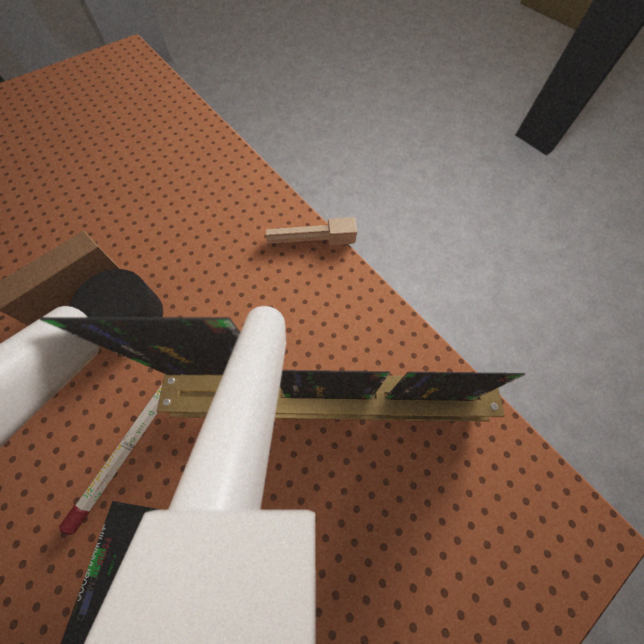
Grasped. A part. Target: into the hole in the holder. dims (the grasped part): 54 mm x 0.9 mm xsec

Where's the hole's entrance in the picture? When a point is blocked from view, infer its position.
(225, 393)
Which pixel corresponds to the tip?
(218, 374)
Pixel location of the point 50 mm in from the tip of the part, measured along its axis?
(182, 350)
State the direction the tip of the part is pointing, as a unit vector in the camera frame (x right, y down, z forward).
[0.00, 0.35, 0.94]
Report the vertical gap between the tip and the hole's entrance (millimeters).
30.8 mm
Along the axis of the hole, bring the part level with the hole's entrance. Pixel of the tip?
(232, 387)
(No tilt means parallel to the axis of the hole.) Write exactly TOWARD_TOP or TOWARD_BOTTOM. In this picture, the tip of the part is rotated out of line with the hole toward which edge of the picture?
TOWARD_TOP
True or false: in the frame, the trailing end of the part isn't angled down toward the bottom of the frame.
False
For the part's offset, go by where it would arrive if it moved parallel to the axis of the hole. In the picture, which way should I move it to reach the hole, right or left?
left
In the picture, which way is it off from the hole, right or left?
right
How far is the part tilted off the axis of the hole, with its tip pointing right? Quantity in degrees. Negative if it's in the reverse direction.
0.0
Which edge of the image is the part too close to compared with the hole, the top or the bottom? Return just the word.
top
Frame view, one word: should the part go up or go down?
down
